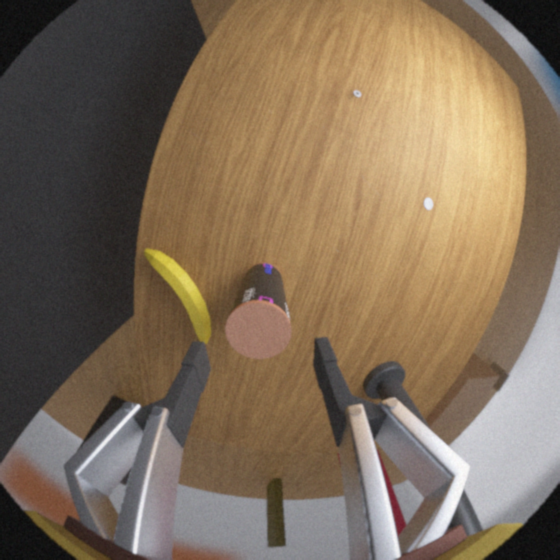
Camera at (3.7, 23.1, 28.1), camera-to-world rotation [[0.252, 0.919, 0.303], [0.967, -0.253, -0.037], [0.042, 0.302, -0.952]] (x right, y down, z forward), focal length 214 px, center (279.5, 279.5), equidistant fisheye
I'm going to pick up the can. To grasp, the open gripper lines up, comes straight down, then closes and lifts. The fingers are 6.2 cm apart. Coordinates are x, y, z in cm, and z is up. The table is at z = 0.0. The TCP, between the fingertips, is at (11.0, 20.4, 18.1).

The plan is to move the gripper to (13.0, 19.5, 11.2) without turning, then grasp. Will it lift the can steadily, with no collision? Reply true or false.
true

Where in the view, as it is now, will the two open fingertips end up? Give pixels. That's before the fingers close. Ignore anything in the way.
(226, 327) and (294, 325)

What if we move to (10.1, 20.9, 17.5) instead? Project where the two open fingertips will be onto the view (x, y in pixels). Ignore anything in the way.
(211, 336) and (316, 332)

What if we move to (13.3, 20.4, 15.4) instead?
(229, 357) and (312, 354)

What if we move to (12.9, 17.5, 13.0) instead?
(201, 342) and (272, 341)

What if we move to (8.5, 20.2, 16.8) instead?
(194, 310) and (297, 307)

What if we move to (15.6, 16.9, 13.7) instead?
(206, 371) and (274, 370)

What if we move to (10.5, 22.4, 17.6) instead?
(238, 338) and (343, 332)

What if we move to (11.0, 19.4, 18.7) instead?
(191, 364) and (298, 363)

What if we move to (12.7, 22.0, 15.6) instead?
(245, 349) and (332, 344)
